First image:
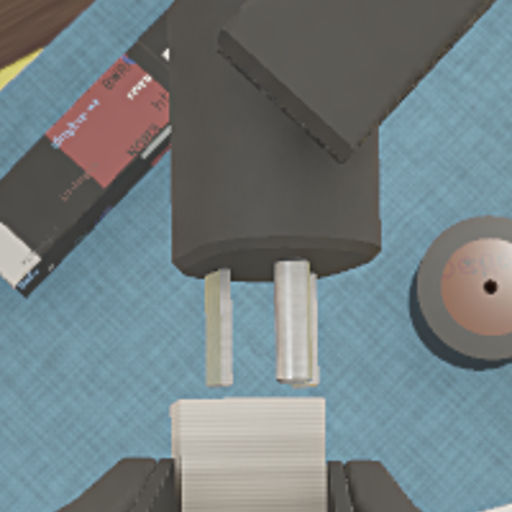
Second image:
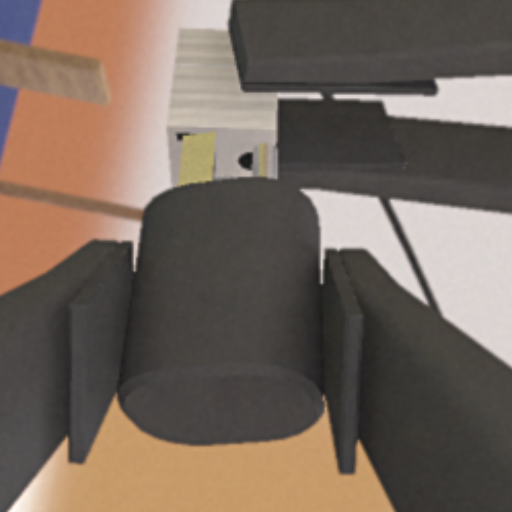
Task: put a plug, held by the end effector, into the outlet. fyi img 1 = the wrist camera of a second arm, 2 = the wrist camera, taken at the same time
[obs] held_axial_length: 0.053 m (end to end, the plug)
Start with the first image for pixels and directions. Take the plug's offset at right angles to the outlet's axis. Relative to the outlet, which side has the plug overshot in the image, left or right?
Right

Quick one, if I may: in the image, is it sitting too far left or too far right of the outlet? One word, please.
right

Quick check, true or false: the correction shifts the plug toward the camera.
False

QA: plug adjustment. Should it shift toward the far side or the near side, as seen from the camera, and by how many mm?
Far side, 2.1 mm

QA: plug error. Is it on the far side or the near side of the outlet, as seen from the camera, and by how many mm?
Near side, 2.1 mm
